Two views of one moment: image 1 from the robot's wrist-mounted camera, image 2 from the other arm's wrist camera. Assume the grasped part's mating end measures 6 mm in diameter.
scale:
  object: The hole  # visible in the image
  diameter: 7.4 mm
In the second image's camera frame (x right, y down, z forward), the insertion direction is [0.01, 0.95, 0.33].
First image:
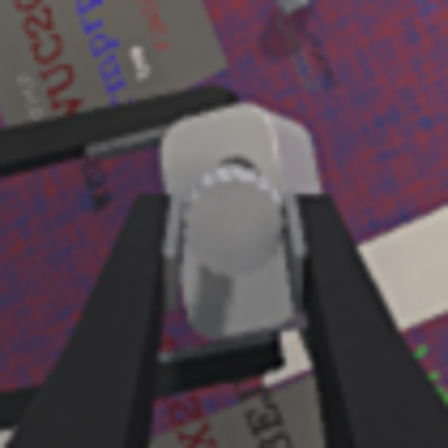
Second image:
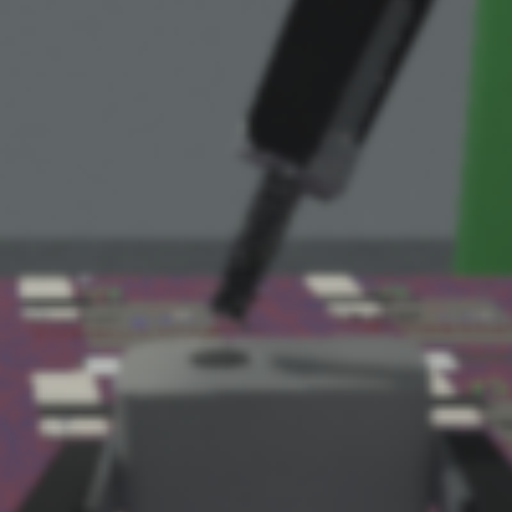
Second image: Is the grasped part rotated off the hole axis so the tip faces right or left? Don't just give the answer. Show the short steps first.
Tip at (224, 318)
10 mm back along its center line: (258, 241)
If it were straight, that would be at (222, 236)
The difference has a component of 36.2 px right
At about 8.53 px/mm, that's 36.2 / 8.53 = 4.2 mm
Its back end leans asin(4.2 / 10) = 25° that way, so its tip points left
Answer: left
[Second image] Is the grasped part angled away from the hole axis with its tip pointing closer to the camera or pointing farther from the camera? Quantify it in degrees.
18° closer
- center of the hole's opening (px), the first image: (235, 182)
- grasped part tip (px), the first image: (233, 180)
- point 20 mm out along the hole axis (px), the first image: (183, 170)
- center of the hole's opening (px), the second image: (222, 357)
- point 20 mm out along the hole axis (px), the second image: (217, 190)
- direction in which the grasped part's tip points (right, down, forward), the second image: [-0.39, 0.92, -0.01]
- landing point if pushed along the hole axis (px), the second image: (225, 354)
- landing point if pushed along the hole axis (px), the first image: (243, 182)
